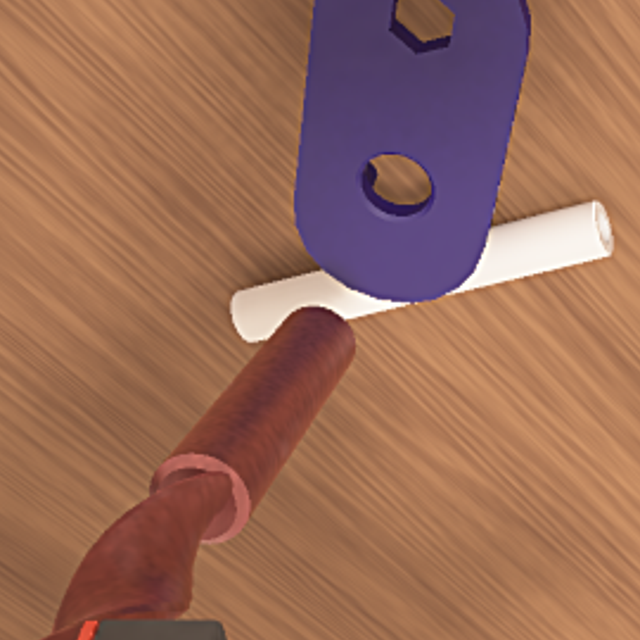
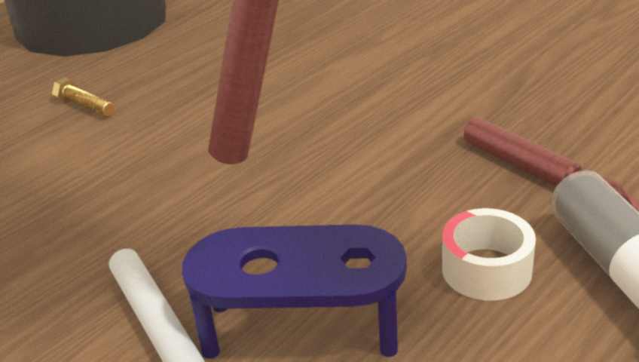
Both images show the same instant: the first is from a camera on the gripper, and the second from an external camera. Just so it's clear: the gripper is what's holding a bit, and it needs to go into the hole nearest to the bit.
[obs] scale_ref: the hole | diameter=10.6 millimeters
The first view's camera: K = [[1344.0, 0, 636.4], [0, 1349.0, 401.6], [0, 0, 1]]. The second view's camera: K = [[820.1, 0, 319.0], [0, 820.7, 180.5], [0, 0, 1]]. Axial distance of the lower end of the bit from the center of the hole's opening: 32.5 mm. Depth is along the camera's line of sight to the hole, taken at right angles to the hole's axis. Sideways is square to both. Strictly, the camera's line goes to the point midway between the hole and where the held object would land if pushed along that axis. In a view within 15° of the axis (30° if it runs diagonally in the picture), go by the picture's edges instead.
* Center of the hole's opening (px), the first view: (395, 188)
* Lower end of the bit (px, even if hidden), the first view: (319, 339)
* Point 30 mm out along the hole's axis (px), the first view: (345, 306)
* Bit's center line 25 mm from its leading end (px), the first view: (261, 417)
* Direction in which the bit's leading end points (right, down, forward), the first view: [0.05, -0.39, 0.92]
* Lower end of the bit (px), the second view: (227, 155)
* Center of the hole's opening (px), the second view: (258, 259)
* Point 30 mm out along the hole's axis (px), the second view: (245, 168)
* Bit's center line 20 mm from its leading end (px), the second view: (240, 85)
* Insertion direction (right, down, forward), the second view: [0.07, 0.82, 0.57]
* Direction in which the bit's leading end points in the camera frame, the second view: [-0.21, 0.82, 0.53]
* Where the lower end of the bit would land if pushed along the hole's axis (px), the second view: (243, 254)
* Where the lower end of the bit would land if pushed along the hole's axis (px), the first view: (375, 209)

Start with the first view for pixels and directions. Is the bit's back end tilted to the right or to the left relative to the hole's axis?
Left

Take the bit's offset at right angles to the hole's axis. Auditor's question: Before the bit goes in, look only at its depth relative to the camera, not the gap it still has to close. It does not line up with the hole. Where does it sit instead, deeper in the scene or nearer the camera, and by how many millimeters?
Deeper in the scene, 4.8 mm

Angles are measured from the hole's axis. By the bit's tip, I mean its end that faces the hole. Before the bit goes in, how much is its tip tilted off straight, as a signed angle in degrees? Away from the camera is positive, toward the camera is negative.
+16°

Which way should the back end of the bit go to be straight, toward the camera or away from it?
Away from the camera, by 16°.

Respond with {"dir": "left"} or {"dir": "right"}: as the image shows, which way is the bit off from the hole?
{"dir": "left"}
